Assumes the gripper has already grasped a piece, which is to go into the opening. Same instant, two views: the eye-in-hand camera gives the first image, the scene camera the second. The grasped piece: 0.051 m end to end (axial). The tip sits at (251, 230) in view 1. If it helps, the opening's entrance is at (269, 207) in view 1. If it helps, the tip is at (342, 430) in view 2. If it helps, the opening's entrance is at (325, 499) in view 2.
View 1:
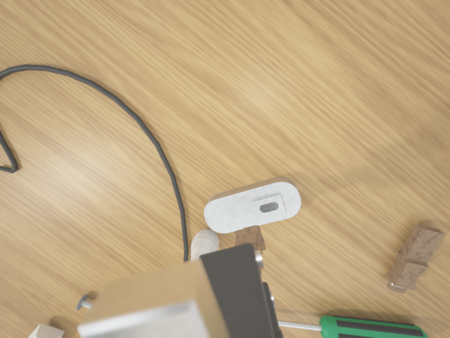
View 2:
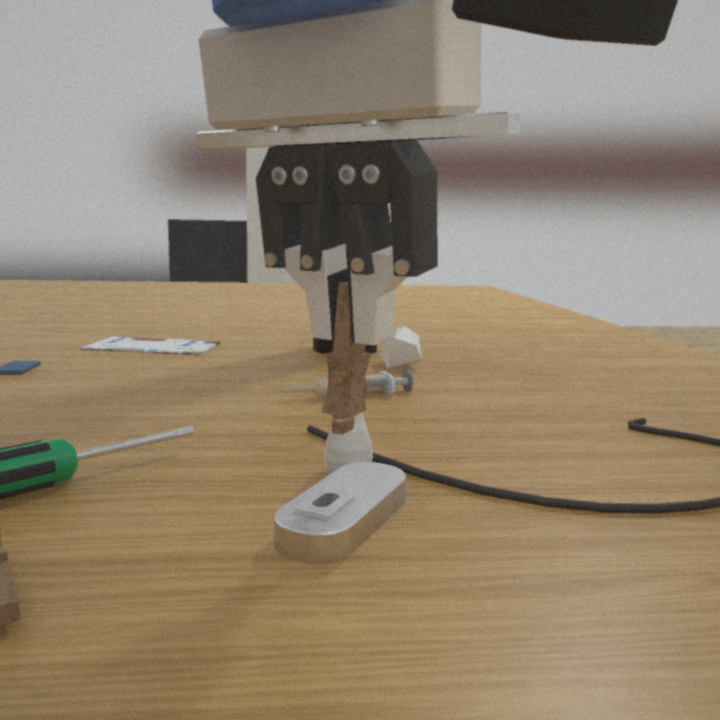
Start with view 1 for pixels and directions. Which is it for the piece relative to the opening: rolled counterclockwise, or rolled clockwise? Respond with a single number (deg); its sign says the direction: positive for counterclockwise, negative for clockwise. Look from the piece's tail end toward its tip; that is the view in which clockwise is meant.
0.6
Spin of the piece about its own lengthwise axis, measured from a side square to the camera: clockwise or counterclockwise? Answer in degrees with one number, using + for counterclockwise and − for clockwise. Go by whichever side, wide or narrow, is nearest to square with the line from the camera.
27.0
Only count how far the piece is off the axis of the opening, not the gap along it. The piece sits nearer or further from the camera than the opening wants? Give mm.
Further, 4 mm.
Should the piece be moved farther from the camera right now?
No
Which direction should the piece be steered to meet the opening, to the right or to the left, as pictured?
It should be steered to the right.
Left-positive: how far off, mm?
11 mm
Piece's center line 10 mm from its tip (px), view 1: (249, 239)
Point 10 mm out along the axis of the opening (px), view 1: (269, 215)
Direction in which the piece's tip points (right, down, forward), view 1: [0.20, -0.27, 0.94]
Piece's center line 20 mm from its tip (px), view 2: (347, 374)
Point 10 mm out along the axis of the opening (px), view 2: (326, 472)
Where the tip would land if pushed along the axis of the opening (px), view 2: (341, 488)
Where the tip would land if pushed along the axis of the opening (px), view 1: (252, 211)
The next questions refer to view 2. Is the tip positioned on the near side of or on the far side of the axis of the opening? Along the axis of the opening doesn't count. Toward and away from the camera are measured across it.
Far side
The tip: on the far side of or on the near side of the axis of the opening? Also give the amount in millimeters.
10 mm to the far side
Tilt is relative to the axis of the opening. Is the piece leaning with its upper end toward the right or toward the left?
Its upper end is leaning toward the right.
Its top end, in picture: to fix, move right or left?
left
